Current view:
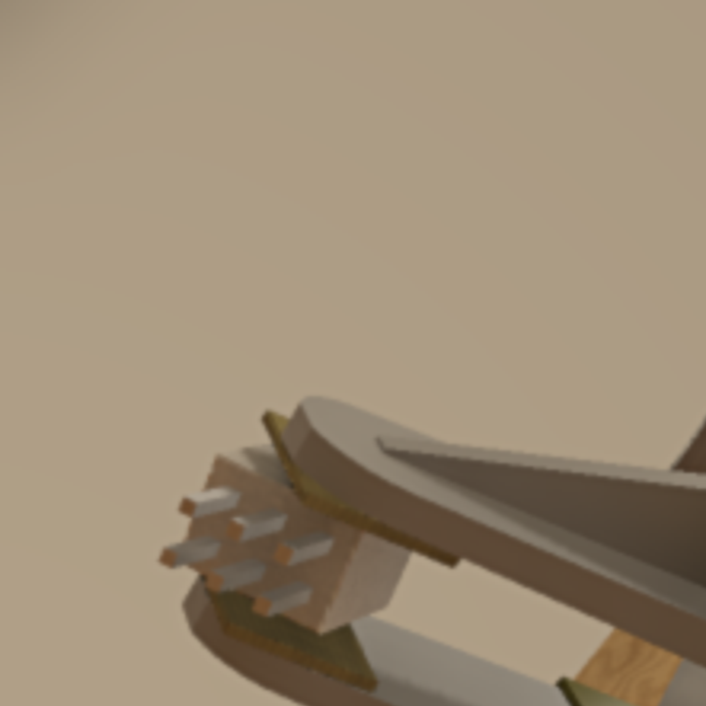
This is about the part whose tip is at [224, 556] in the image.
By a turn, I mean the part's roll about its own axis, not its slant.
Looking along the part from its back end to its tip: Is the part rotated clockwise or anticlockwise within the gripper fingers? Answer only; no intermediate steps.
clockwise

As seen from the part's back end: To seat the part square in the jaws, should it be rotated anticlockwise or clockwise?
anticlockwise

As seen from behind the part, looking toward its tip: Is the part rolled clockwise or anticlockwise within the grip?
clockwise
